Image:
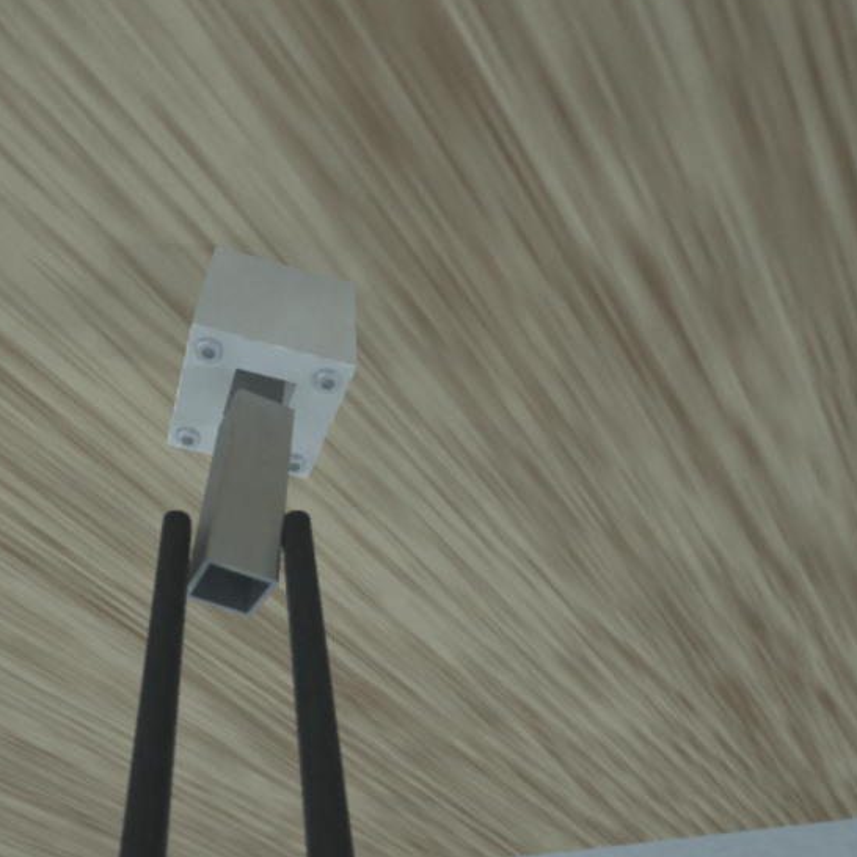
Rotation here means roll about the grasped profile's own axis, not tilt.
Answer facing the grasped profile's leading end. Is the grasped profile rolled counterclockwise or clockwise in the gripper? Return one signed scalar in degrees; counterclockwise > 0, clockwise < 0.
+21
